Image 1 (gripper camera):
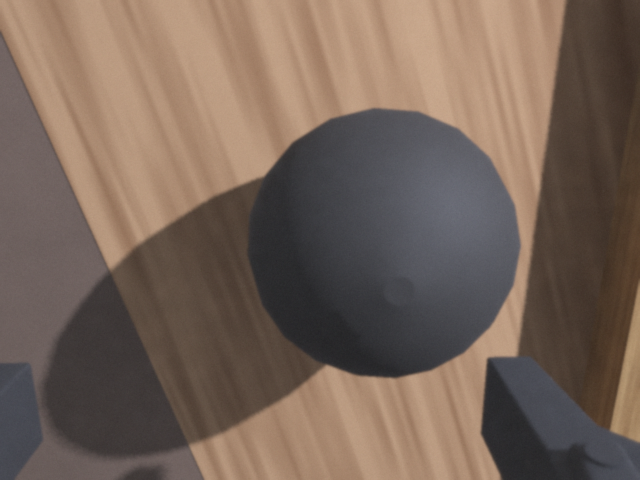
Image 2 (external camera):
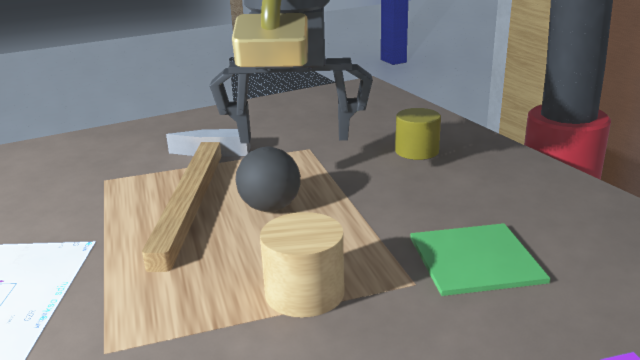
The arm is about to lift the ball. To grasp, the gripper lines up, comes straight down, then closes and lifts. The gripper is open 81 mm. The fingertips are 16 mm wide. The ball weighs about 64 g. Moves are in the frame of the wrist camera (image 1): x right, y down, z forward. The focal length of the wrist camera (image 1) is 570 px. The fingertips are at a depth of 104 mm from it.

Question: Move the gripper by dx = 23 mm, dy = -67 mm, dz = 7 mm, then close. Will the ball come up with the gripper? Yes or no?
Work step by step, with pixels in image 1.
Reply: Open fingertips: (174, 48) and (590, 44)
Their height above the table: 34 mm
Way in: clear.
Between the pads: nothing. They close 5 mm to the side of it.
Answer: No
